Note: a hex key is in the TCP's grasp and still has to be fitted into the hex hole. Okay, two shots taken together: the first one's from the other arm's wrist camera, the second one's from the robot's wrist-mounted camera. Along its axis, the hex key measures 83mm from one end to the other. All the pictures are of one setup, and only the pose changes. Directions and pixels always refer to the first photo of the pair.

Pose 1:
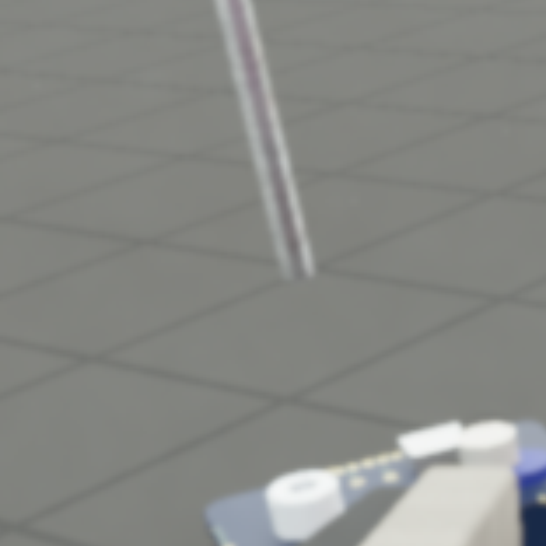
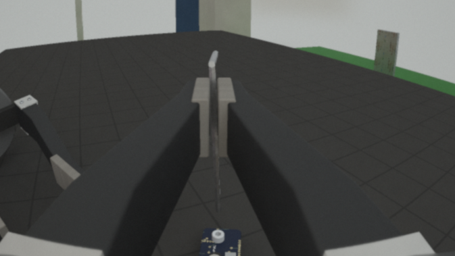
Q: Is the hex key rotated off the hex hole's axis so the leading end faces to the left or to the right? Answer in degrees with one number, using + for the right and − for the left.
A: +0.8

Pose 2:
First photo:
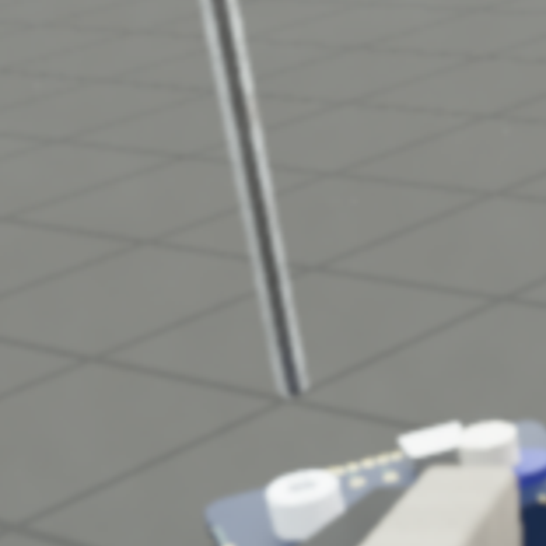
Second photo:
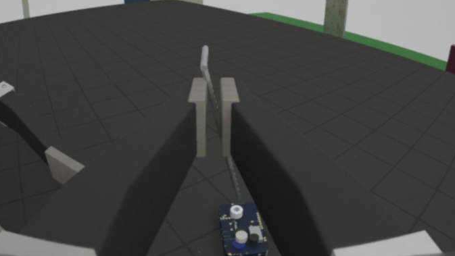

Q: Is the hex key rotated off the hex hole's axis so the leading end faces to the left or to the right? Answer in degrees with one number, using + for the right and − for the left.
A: -1.7
